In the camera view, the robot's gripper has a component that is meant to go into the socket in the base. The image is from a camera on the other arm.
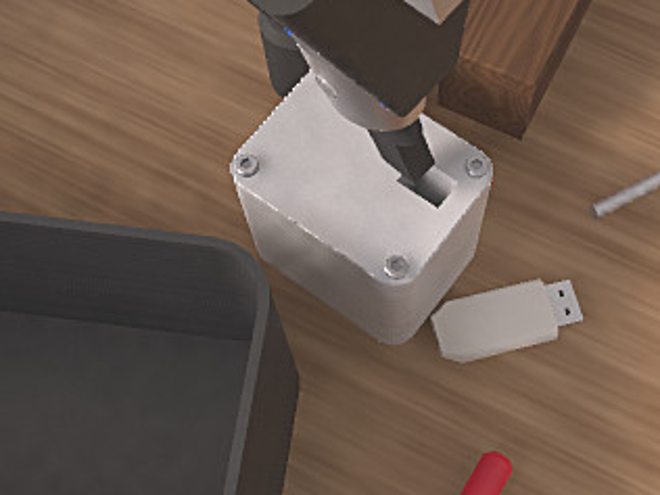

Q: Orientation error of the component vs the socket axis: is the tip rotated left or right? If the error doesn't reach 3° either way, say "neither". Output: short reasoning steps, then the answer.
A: Tip at [409, 162]
20 mm back along its center line: [389, 120]
If it were straight, that would be at [411, 119]
The difference has a component of 22.0 px left
At about 4.14 px/mm, that's 22.0 / 4.14 = 5.3 mm
Its back end leans asin(5.3 / 20) = 15° that way, so its tip points right
Answer: Right
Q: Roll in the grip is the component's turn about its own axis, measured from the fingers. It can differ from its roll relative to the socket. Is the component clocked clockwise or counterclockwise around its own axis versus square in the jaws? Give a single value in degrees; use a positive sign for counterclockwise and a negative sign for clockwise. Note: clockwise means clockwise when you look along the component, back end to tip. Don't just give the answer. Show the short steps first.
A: Across its tip, its midline runs from [399, 172] to [419, 152]
Square in the fingers, that would run from [399, 172] to [419, 152]
So it's rolled about 0°
Answer: 0
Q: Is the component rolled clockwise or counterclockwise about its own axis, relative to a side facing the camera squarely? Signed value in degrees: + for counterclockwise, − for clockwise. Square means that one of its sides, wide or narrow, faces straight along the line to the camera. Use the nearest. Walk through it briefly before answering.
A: Across its tip, its midline runs from [399, 172] to [419, 152]
Square to the camera, that would run from [396, 168] to [422, 155]
So it's rolled about 23° counterclockwise
Answer: +23
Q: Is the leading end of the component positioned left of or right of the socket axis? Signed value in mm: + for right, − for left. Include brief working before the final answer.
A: Tip at [409, 162], socket at [427, 181]
Gap along the axis ≈ 8.0 mm
Pushed straight in, it lands at [408, 177]
Its miss has a component of 19.0 px left
Scale that way ≈ 3.68 px/mm
Offset = 19.0 / 3.68 = 5.2 mm
Answer: -5.2
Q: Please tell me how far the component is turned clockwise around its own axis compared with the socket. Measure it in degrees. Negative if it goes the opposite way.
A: +9
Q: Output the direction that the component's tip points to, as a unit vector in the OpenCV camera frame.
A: [0.25, 0.30, 0.92]
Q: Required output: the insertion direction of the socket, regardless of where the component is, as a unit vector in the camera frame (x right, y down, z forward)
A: [-0.01, 0.30, 0.96]
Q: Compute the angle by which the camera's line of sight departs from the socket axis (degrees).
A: 29°
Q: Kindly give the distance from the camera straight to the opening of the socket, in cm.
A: 24.2 cm
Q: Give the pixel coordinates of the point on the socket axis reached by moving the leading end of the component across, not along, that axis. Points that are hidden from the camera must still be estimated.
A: [428, 166]
